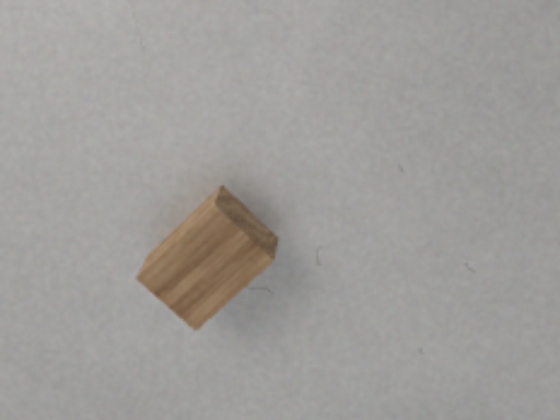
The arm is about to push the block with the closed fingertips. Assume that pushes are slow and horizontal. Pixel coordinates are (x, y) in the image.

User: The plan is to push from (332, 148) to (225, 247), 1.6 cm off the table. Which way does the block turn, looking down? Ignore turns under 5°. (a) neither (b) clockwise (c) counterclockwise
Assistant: a
